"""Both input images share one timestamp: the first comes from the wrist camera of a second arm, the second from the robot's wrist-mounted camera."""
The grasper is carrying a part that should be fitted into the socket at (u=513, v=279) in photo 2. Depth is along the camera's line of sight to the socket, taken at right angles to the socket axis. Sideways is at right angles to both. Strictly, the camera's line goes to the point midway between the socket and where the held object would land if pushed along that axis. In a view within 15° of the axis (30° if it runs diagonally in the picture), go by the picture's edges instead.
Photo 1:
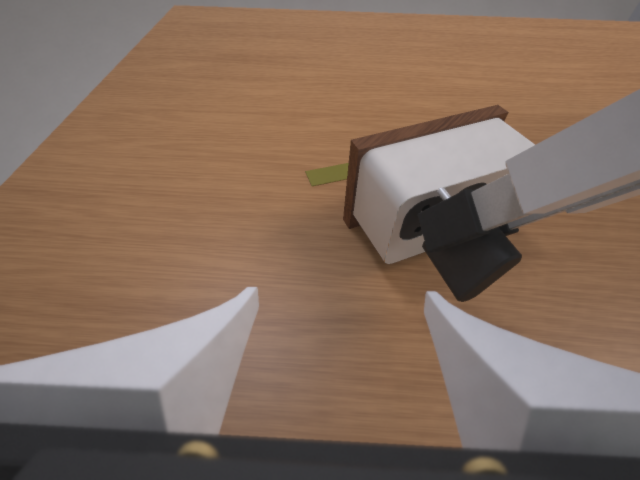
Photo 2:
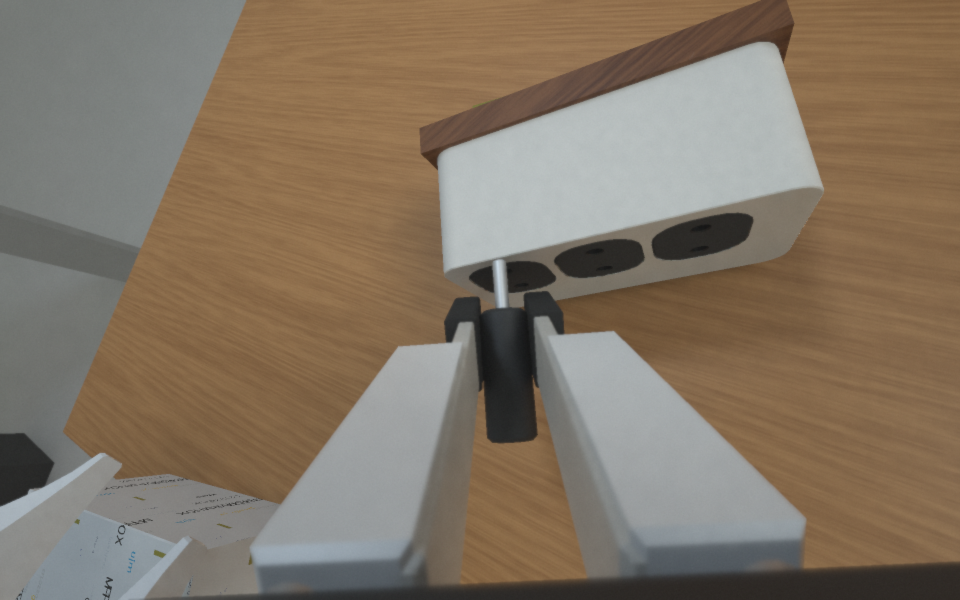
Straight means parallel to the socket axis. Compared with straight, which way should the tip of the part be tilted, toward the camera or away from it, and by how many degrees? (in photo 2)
Away from the camera, 4°
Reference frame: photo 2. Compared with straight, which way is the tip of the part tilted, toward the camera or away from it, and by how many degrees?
Toward the camera, 4°
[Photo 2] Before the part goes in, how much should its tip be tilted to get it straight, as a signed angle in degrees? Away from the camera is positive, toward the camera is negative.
+4°
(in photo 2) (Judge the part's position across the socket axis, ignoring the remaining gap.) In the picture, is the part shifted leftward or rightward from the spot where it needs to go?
It's shifted leftward.
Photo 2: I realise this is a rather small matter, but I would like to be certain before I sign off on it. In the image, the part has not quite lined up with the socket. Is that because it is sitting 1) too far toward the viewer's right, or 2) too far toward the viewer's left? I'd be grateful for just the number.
2
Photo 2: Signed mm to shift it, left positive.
-4.6 mm
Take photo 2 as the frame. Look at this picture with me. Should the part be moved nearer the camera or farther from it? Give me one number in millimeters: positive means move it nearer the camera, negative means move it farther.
-14.9 mm
